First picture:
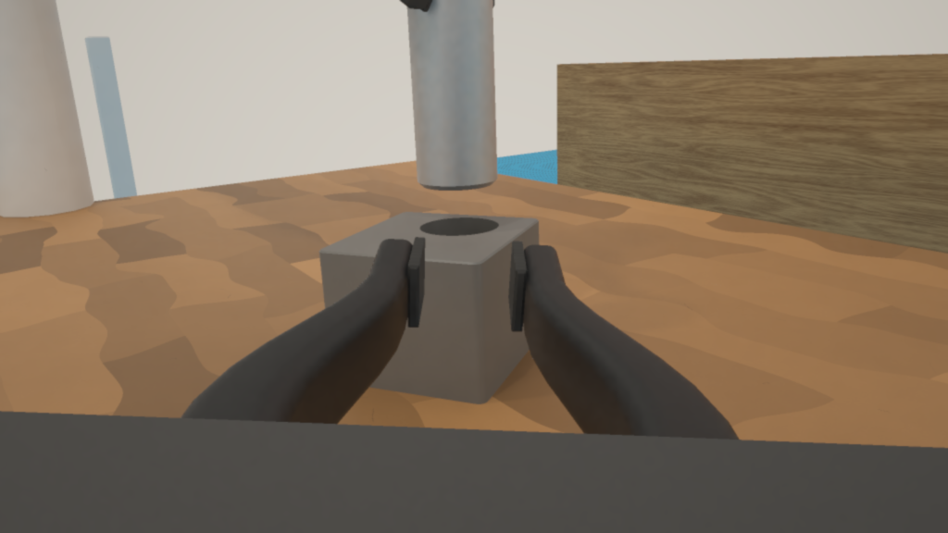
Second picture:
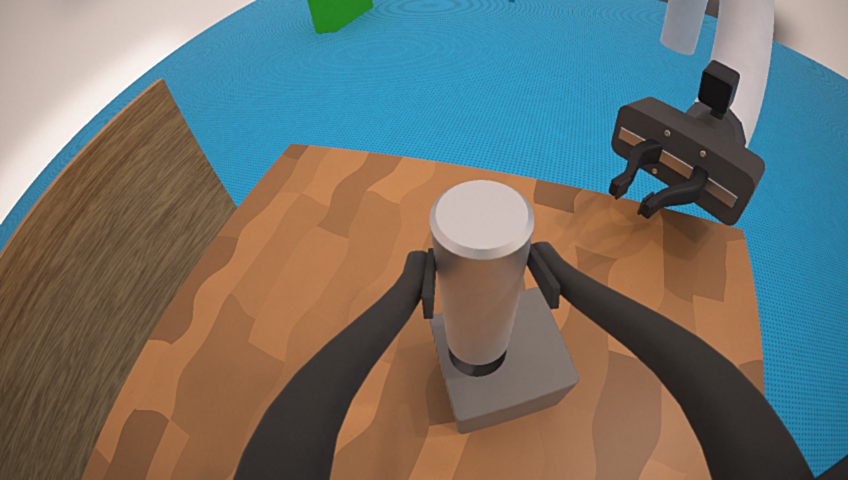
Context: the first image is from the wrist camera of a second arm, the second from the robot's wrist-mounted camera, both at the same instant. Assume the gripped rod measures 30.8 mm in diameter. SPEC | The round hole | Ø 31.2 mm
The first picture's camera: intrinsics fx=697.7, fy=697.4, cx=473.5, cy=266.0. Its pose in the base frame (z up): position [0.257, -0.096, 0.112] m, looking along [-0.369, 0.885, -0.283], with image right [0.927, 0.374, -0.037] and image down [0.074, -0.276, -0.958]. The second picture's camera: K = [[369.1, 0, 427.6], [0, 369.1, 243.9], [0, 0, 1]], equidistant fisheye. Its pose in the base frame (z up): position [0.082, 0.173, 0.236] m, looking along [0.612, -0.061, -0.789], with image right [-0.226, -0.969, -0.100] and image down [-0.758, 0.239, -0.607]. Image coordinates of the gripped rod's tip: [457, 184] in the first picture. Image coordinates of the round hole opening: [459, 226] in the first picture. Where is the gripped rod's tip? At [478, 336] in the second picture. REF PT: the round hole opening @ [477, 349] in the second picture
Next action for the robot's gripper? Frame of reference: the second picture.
It's lined up and straight, so slide it straight in.
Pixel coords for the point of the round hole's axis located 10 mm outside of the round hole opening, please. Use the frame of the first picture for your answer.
[458, 201]
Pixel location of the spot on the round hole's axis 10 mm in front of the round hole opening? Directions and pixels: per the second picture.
[477, 342]
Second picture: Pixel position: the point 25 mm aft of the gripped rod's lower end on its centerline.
[479, 314]
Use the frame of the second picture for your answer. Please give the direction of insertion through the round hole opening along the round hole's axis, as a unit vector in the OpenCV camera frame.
[0.10, 0.61, 0.79]
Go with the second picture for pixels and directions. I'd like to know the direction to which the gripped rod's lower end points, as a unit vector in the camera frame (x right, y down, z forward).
[0.10, 0.61, 0.79]
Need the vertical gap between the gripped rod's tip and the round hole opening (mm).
16.6
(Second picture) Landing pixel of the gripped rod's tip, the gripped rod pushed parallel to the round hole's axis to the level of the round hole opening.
[477, 348]
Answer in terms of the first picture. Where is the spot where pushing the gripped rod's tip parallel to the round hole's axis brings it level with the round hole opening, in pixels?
[459, 226]
